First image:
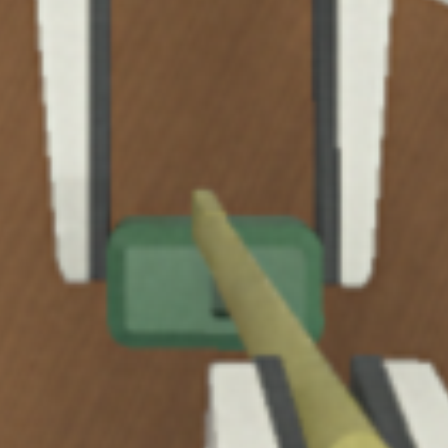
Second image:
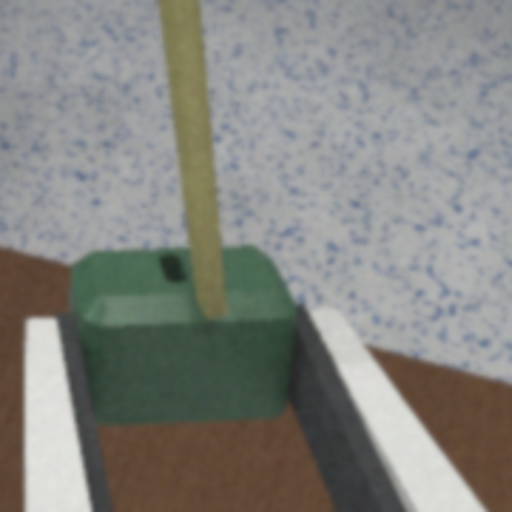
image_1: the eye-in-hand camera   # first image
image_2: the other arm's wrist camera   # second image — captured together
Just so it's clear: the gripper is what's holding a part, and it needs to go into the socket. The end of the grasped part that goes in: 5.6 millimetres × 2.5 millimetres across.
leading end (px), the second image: x=211, y=306
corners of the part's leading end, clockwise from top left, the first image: x=190, y=190, x=212, y=189, x=211, y=237, x=190, y=237
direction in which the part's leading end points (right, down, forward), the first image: [-0.03, -0.08, 1.00]
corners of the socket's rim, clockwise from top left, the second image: x=156, y=255, x=179, y=254, x=189, y=281, x=166, y=282
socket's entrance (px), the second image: x=173, y=268
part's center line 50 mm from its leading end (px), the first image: x=279, y=349

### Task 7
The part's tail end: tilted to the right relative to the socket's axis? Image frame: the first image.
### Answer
yes

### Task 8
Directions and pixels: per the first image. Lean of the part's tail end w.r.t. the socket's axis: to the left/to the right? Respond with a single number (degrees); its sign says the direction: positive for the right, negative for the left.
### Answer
7
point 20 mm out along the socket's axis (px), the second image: x=181, y=113

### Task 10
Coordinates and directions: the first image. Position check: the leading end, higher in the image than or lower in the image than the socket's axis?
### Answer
higher

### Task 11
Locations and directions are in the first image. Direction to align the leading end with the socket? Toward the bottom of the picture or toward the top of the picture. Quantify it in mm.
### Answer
down, 9 mm
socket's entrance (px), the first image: x=223, y=293
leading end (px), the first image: x=201, y=213
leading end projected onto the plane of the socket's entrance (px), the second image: x=211, y=313

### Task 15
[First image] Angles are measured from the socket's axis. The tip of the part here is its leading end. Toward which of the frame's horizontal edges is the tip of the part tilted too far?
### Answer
Toward the top edge

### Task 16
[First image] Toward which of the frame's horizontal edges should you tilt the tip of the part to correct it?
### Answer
Toward the bottom edge

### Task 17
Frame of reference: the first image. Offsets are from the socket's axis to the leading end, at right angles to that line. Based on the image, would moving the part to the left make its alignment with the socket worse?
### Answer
Yes

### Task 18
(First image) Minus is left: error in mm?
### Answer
-2 mm
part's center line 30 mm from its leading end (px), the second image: x=183, y=42
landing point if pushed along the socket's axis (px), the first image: x=201, y=213
